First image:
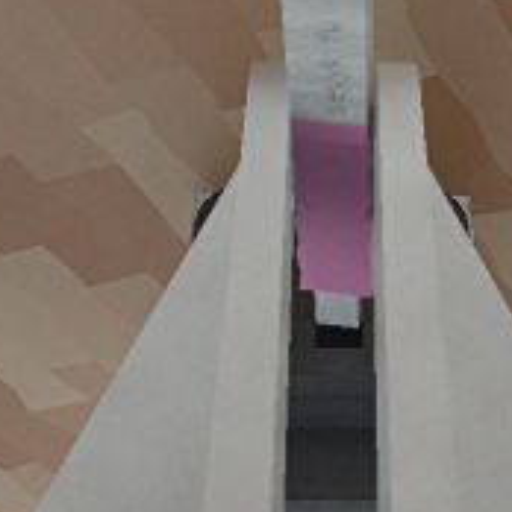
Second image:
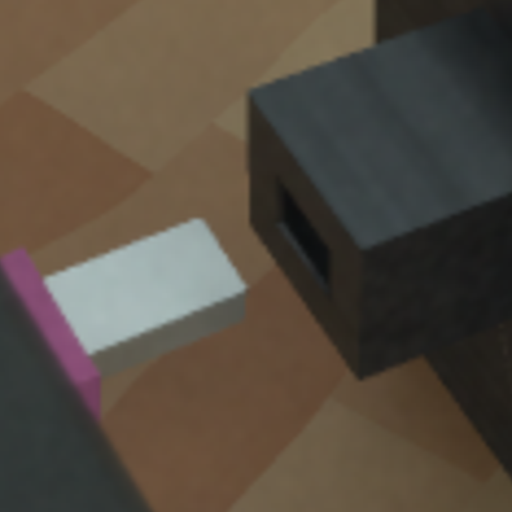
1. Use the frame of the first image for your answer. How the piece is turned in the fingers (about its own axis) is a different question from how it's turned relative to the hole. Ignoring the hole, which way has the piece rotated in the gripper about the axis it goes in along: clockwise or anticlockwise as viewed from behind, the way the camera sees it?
clockwise

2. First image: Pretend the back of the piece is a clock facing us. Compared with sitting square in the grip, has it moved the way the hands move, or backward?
It has moved the way the hands move, 7°.

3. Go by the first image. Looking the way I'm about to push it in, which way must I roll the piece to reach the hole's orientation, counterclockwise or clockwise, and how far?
Counterclockwise, 7°.

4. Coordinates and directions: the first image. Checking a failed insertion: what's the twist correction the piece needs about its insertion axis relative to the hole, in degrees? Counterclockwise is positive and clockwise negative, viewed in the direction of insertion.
7°

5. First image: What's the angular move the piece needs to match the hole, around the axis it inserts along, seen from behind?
7 degrees counterclockwise
